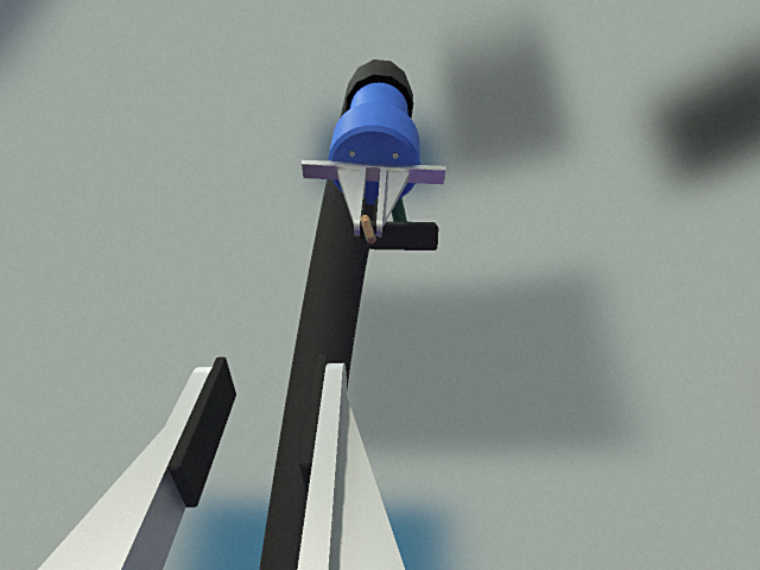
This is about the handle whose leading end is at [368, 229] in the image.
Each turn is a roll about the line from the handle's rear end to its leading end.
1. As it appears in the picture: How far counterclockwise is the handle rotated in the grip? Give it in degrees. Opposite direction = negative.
20.0
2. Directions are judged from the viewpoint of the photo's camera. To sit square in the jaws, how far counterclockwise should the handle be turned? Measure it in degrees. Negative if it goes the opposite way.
-20.0
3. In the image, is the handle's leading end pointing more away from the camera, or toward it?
toward
